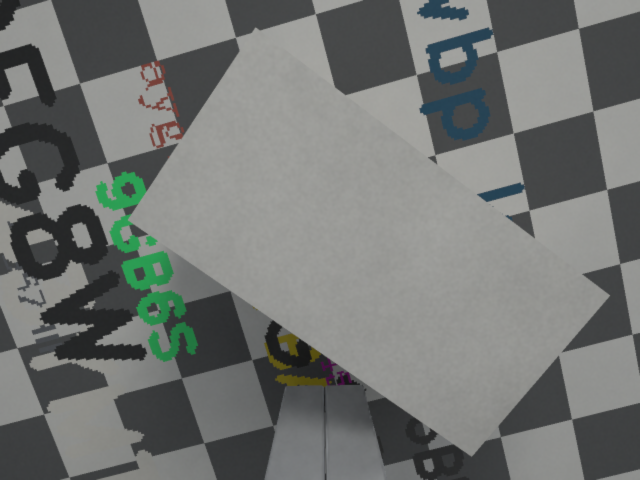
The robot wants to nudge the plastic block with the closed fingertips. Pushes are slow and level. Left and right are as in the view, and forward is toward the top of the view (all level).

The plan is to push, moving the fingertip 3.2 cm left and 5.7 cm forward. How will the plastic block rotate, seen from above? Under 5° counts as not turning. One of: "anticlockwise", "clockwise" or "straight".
clockwise
